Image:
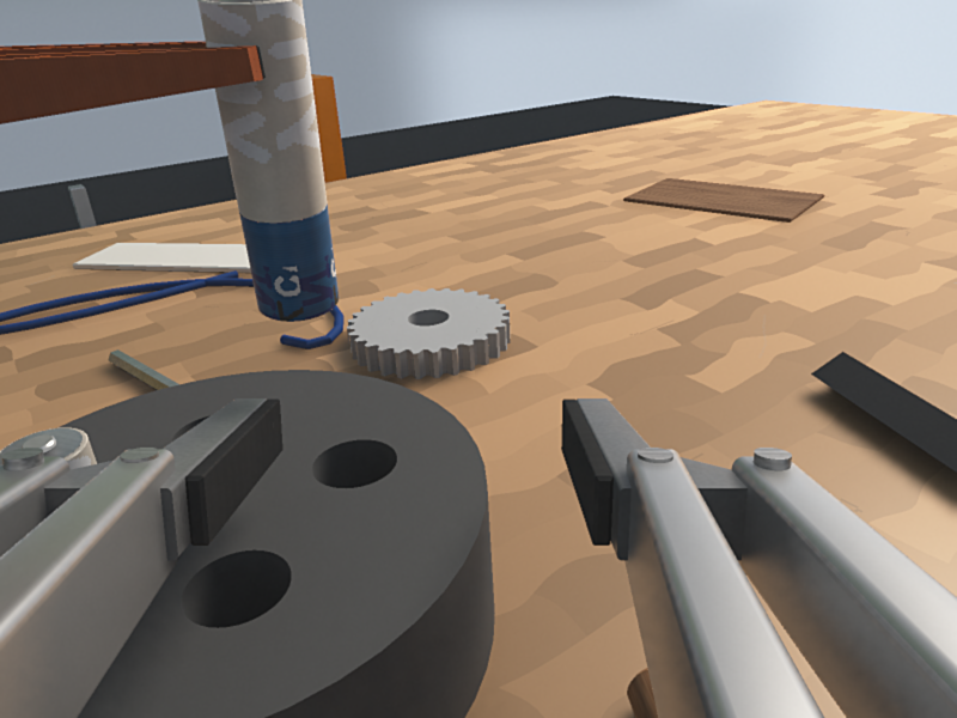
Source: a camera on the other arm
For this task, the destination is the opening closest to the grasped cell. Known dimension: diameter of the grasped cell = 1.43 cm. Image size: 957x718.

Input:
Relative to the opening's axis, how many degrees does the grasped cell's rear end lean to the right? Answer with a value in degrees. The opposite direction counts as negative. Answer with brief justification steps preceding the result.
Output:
Lower end at (299, 303)
30 mm back along its center line: (272, 135)
If it were straight, that would be at (268, 130)
The difference has a component of 3.2 px to the right
At about 6.45 px/mm, that's 3.2 / 6.45 = 0.5 mm
Its rear end leans asin(0.5 / 30) = 1° that way, so its lower end points to the left
Answer: 1

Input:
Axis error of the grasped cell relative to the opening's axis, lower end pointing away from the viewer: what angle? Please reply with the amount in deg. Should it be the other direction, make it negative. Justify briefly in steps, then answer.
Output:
If it were straight, the grasped cell would be seen about 70° from end-on
It's seen about 62° from end-on
Its rear end leans 70 - 62 = 8° toward the viewer, so its lower end points away from the viewer
Answer: 8

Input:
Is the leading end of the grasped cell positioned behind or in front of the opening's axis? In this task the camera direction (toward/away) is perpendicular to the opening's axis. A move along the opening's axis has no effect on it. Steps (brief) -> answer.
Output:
Lower end at (299, 303), opening at (354, 462)
Gap along the axis ≈ 34.8 mm
Pushed straight in, it lands at (327, 463)
Its miss has a component of 4.5 px away from the viewer
Scale that way ≈ 2.73 px/mm
Offset = 4.5 / 2.73 = 1.6 mm
Answer: Behind
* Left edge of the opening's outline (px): (312, 470)
